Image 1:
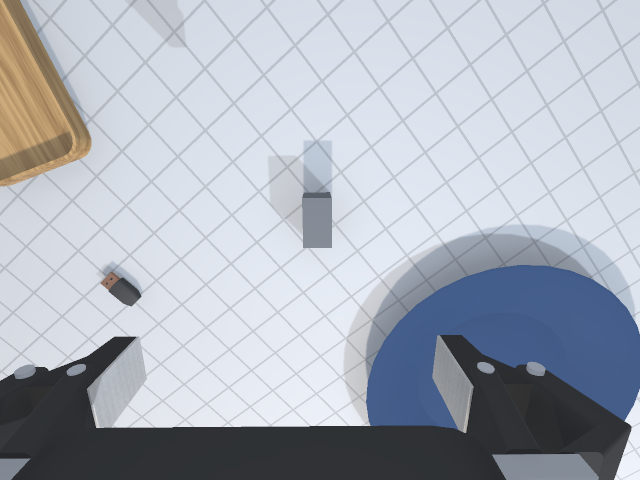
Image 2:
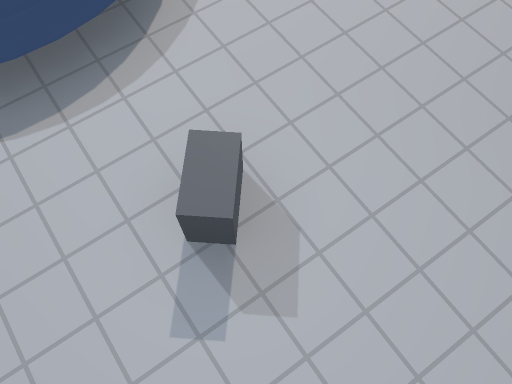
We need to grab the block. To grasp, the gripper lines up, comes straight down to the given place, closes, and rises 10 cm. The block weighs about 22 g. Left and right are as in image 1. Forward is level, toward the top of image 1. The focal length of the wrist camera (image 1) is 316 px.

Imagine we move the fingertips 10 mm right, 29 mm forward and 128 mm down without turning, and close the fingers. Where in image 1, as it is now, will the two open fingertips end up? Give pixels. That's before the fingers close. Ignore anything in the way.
(242, 213) and (389, 213)

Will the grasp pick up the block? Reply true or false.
true

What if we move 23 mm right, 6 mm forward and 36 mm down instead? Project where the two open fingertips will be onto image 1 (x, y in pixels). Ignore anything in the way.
(229, 299) and (455, 298)

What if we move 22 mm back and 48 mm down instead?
(197, 336) and (398, 335)

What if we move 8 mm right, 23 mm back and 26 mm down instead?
(197, 364) and (426, 363)

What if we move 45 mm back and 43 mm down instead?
(198, 378) and (397, 377)
